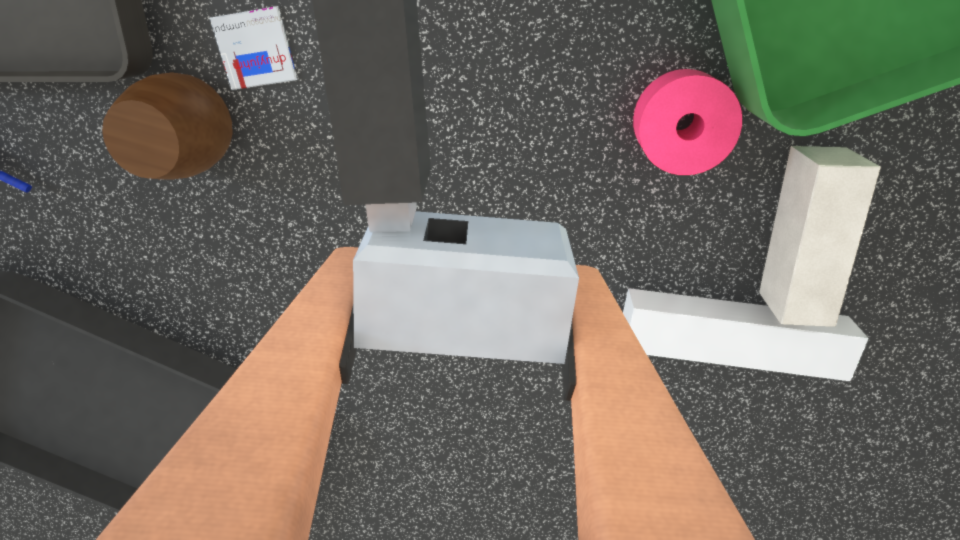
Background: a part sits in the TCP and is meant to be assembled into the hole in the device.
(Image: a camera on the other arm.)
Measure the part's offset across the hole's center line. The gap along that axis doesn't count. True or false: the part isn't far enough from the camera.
False
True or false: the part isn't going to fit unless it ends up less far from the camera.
True
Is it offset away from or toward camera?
Away
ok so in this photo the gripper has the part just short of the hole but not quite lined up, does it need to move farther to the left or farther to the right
farther to the right
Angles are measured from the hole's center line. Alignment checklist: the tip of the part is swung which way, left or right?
right
